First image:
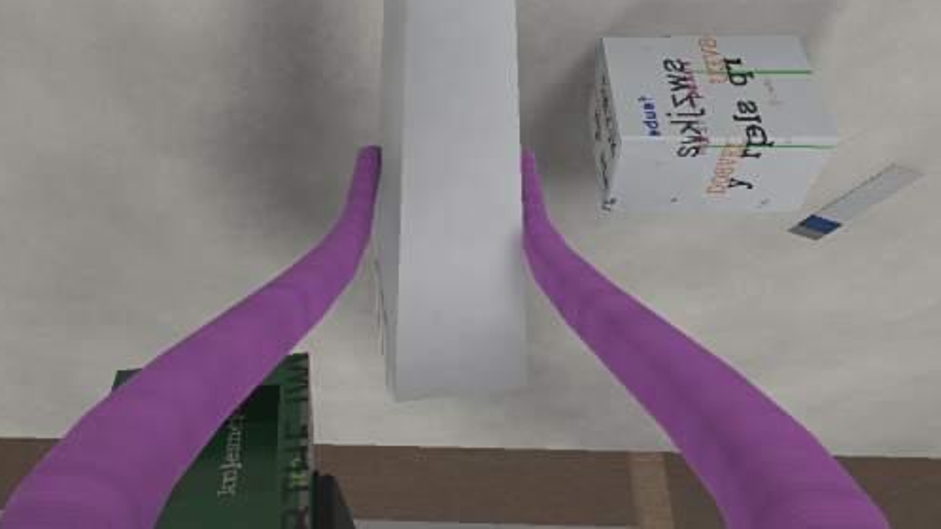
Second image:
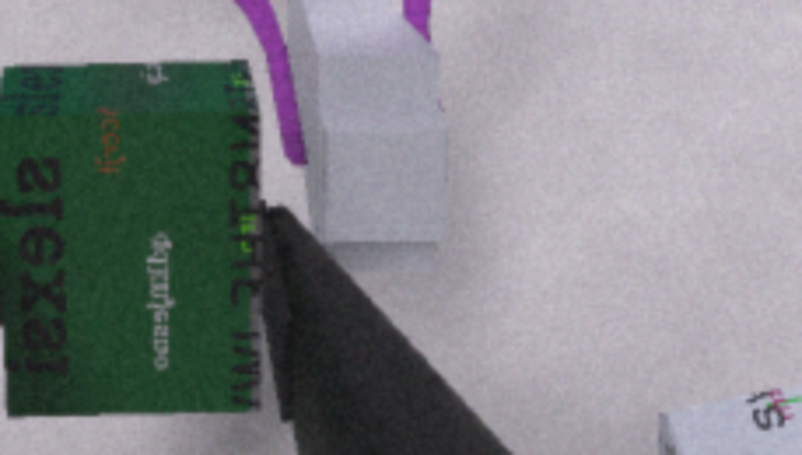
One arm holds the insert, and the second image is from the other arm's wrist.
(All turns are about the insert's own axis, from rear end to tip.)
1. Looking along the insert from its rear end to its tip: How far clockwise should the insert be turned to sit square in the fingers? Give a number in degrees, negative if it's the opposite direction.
10
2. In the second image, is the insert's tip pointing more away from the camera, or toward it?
Toward
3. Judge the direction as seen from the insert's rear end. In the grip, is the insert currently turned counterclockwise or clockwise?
Counterclockwise
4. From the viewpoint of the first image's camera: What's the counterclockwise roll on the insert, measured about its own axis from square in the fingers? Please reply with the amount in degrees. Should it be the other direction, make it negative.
10
